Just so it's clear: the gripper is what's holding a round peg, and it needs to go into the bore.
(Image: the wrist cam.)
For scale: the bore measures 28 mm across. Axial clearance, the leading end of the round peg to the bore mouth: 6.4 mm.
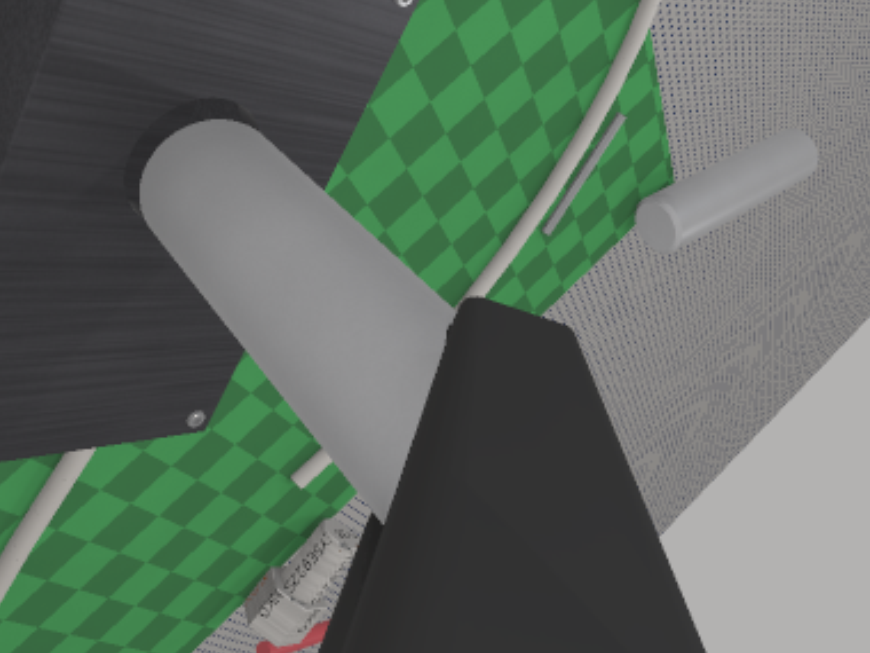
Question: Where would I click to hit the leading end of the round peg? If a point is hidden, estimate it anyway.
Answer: (209, 183)

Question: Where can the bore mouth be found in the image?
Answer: (195, 163)

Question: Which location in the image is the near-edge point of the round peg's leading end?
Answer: (169, 142)

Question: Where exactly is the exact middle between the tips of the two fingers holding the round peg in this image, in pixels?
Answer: (464, 429)

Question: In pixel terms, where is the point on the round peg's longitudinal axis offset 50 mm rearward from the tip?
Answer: (331, 314)

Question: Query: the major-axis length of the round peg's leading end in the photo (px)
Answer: 124 px

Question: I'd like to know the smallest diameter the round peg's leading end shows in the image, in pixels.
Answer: 107 px

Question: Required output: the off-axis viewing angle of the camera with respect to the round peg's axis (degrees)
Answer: 32°

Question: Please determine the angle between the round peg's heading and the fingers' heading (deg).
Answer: 36°

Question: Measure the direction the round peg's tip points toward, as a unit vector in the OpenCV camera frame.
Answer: [-0.59, -0.48, 0.65]

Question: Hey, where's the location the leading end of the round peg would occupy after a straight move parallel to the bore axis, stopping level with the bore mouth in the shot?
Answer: (190, 164)

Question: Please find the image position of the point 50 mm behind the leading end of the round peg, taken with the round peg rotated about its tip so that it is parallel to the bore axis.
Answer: (372, 351)

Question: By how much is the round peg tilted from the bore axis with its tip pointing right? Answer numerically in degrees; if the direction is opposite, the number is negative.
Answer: 1

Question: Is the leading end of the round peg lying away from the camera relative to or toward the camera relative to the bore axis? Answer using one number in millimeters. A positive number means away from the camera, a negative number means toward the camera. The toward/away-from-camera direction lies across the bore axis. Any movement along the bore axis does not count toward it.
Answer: -0.6

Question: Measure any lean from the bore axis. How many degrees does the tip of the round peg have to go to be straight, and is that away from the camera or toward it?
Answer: 15°, toward the camera

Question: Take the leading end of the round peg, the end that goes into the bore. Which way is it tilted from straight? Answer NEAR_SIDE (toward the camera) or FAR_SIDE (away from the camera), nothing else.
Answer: FAR_SIDE

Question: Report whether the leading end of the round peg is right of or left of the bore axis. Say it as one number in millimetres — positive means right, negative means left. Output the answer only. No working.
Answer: -0.8
